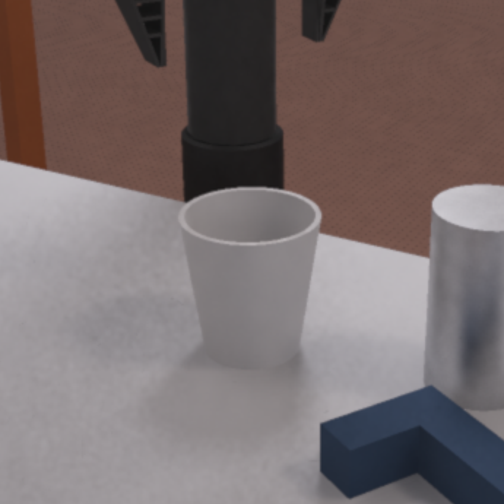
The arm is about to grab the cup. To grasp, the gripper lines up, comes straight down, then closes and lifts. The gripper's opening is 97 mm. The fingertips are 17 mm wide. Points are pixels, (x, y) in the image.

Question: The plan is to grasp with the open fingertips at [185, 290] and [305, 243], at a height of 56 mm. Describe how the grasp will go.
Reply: It's held firmly, and lifts cleanly.
